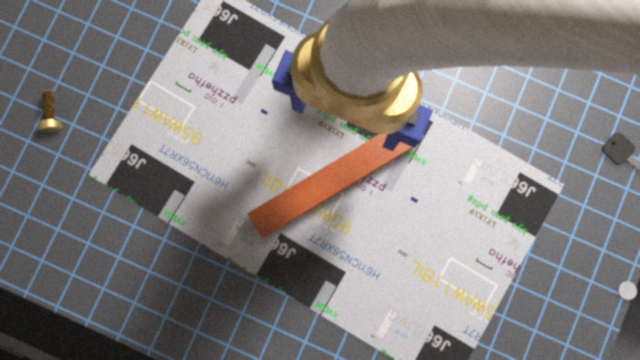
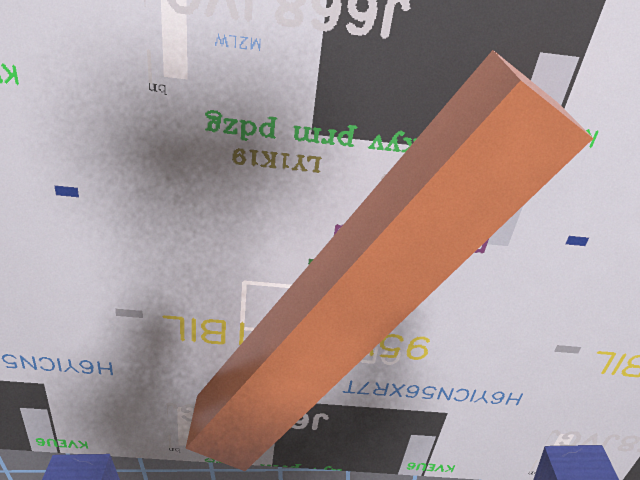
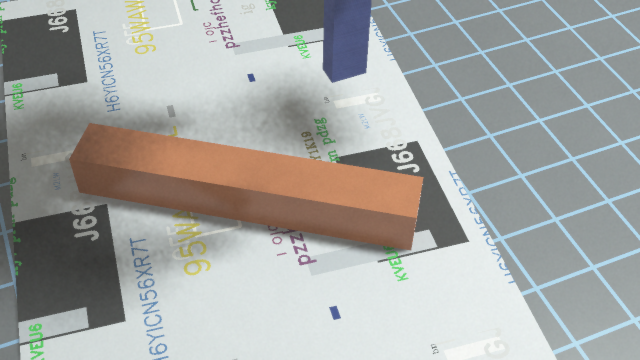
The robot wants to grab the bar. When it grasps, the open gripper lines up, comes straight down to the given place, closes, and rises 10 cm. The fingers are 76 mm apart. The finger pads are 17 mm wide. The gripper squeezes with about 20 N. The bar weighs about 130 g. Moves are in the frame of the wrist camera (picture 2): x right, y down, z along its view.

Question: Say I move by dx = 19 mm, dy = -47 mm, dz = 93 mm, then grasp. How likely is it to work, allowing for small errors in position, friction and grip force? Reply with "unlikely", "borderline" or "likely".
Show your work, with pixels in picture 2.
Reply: Open fingertips: (270, 233) and (487, 228)
Their height above the table: 7 mm
Way in: clear.
The fingers overlap it by 21 mm from their tips.
Width at the pads: 44 mm
Once gripped, the pads press on it about 5° from head-on.
Weight: about 130 g
Center of mass: (346, 298), 30 mm horizontally from the middle of where it's gripped
The pads can hold that.
Answer: likely

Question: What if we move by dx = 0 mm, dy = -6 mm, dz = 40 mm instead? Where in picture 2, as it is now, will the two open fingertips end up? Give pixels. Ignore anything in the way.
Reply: (177, 388) and (473, 382)

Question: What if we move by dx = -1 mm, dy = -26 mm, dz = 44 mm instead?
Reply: (176, 307) and (465, 302)
